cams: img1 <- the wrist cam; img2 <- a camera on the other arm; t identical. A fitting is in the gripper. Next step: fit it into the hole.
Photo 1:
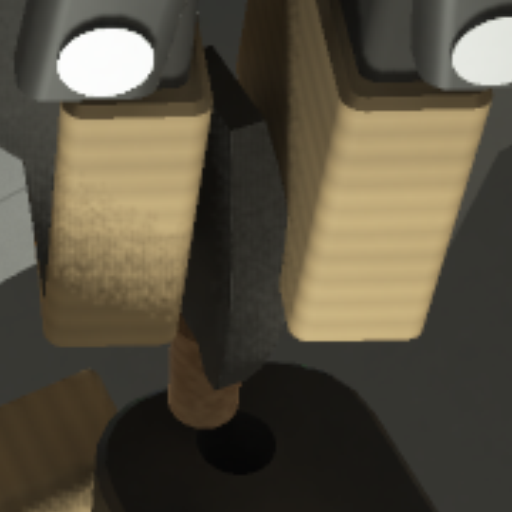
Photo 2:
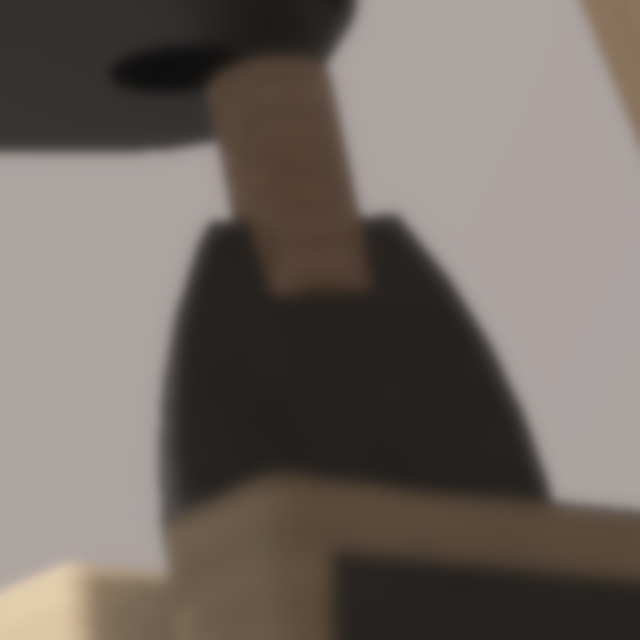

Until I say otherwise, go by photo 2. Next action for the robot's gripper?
Tilt the fitting's back end 3° left, pivoting on its tip. Move the fitting 3.3 mm left. Then slide it straight in.
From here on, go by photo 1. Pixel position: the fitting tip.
(202, 402)
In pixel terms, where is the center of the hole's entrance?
(236, 442)
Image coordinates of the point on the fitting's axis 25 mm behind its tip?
(218, 135)
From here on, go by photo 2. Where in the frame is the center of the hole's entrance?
(177, 69)
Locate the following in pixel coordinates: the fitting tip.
(268, 80)
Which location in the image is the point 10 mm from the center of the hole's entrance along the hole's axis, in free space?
(210, 326)
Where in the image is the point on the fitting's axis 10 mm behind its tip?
(319, 338)
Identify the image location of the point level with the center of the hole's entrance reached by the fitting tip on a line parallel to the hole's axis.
(265, 59)
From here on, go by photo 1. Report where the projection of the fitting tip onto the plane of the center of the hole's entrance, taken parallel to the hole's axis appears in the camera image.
(201, 409)
